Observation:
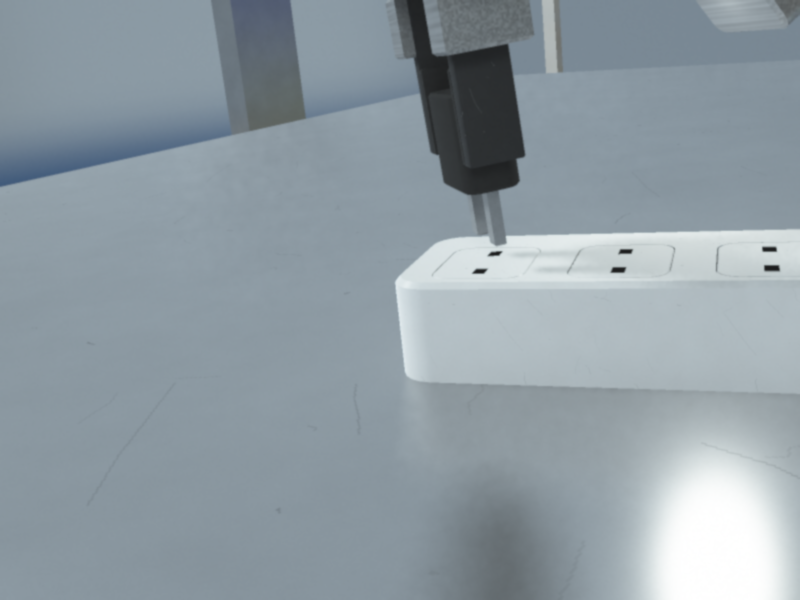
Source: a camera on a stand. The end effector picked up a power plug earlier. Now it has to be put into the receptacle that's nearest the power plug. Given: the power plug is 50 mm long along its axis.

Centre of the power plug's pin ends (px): [489, 238]
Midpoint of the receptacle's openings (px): [487, 262]
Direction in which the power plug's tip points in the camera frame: [0.19, 0.95, 0.26]
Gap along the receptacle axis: 8.5 mm

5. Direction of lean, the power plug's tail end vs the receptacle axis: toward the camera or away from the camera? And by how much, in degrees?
1° away

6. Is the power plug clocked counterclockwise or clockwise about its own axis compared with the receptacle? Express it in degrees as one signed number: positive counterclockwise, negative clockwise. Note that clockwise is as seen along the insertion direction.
29

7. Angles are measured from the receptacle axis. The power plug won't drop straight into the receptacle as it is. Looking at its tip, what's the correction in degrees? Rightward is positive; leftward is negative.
-5°

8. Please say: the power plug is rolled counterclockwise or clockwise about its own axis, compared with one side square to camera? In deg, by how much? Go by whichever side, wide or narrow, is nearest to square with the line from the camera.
14° counterclockwise
